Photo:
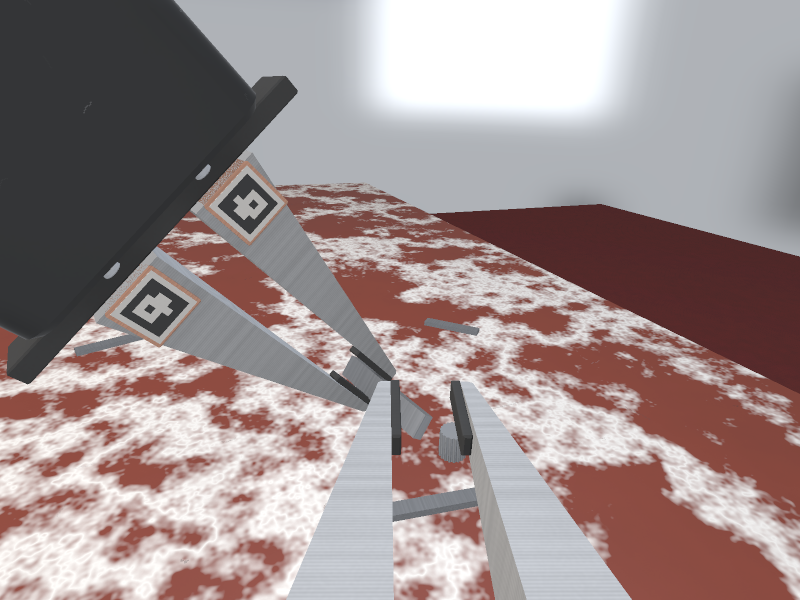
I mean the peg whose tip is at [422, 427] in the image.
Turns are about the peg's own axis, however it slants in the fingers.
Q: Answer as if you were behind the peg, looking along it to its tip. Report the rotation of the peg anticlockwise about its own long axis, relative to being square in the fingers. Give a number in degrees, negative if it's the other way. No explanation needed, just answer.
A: -14

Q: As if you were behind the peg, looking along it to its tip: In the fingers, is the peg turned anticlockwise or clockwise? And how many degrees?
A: Clockwise, 14°

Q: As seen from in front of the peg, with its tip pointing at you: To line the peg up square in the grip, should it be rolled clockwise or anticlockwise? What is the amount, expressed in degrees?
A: Clockwise, 14°
